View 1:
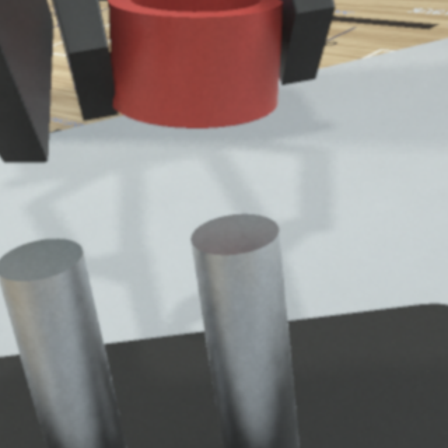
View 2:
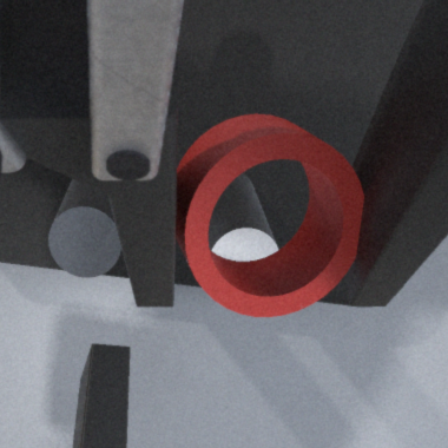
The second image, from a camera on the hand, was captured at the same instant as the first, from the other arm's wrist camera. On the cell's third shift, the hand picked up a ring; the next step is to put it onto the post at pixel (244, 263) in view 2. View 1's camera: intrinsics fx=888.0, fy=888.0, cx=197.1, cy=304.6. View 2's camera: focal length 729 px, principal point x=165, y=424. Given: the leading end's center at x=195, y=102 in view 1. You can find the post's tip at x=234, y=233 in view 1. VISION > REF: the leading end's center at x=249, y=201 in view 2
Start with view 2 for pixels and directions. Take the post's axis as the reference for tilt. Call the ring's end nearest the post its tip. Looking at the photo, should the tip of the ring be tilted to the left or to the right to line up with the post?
To the right.
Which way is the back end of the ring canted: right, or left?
It's canted right.
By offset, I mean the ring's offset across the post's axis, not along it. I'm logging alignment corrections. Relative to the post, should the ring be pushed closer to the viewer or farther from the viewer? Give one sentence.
It should be pushed farther from the viewer.
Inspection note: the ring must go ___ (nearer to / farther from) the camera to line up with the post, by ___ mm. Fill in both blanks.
Farther from, 16.2 mm
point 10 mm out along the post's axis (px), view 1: x=227, y=175
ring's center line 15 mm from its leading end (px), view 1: x=195, y=9
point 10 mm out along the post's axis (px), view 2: x=249, y=281
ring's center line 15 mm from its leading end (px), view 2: x=273, y=228
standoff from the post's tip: 16.8 mm
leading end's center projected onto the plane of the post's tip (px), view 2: x=241, y=177
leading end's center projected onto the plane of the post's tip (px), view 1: x=207, y=195
